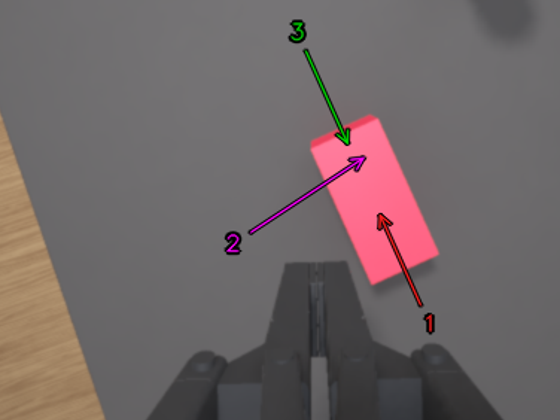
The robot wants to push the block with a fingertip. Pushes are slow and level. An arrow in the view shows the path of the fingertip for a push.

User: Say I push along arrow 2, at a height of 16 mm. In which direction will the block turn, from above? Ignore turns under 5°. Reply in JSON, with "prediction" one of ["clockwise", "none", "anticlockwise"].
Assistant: {"prediction": "clockwise"}
